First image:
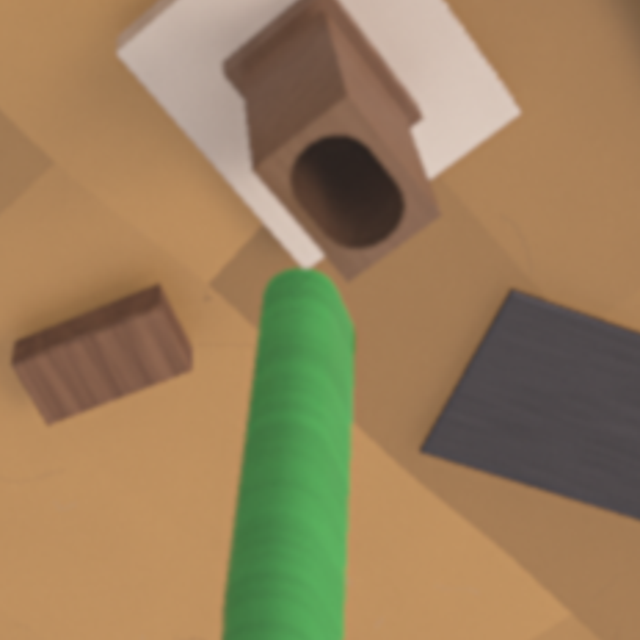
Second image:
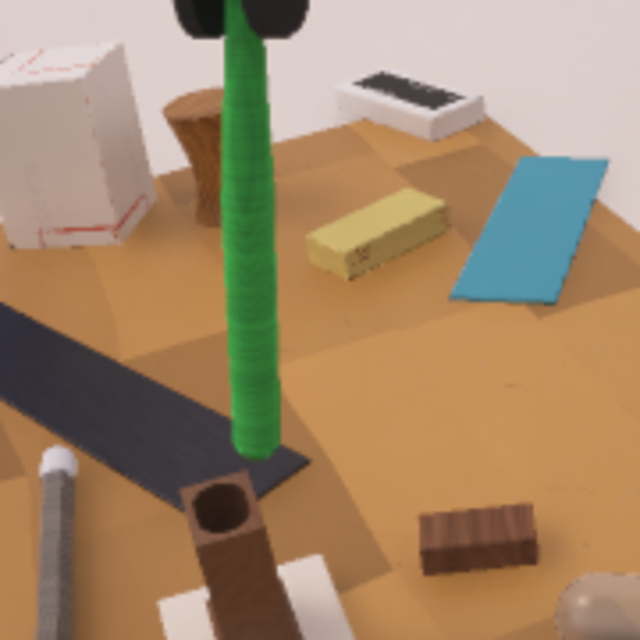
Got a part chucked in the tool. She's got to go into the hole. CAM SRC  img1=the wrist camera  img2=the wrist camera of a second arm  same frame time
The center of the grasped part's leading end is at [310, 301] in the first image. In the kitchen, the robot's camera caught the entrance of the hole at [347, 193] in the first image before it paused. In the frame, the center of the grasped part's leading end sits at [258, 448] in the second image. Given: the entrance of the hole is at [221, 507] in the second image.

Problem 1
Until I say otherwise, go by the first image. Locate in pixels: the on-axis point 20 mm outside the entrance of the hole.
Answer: [364, 260]
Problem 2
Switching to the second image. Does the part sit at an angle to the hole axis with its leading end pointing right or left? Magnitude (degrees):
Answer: left, 9°
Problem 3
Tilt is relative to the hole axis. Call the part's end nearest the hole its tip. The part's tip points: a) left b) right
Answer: a
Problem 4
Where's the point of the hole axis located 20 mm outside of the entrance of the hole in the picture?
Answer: [201, 435]
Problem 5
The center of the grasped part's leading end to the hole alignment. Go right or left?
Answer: left
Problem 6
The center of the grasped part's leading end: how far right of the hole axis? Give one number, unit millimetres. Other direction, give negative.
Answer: 11.4
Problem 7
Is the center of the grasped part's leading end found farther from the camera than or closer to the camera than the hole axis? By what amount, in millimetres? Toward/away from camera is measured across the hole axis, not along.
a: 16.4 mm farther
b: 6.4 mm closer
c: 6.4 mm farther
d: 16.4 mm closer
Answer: c
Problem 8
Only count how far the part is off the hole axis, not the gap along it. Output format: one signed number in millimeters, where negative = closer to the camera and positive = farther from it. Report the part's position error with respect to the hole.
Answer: 6.4
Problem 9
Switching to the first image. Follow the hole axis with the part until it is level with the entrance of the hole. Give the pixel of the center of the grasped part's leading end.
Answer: [305, 272]
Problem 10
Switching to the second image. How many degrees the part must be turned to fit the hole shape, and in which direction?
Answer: 15° counterclockwise
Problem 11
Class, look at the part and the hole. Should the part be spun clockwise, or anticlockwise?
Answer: anticlockwise
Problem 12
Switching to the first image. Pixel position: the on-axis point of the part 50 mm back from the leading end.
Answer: [289, 554]
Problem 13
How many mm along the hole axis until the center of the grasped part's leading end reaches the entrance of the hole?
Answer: 8.5 mm
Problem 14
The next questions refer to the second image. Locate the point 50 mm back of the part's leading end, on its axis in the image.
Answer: [249, 245]
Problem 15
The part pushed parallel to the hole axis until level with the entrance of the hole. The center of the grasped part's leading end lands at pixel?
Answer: [265, 478]
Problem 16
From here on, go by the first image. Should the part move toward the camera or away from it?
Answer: toward
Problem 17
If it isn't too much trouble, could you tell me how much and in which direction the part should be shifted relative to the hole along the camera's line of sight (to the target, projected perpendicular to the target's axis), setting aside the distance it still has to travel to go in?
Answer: 10.4 mm toward the camera
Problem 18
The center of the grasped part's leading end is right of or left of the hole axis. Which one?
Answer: left
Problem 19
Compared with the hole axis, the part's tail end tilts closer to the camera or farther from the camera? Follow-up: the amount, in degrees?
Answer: farther, 3°
